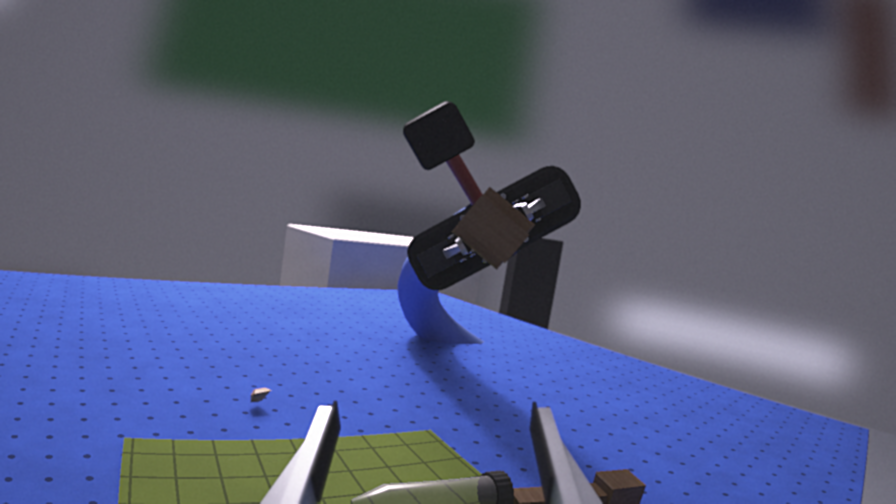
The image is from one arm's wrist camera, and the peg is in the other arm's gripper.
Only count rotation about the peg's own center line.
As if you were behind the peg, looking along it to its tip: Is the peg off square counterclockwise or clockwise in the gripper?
clockwise
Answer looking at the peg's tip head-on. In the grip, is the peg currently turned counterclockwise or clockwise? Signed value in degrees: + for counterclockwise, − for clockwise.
22
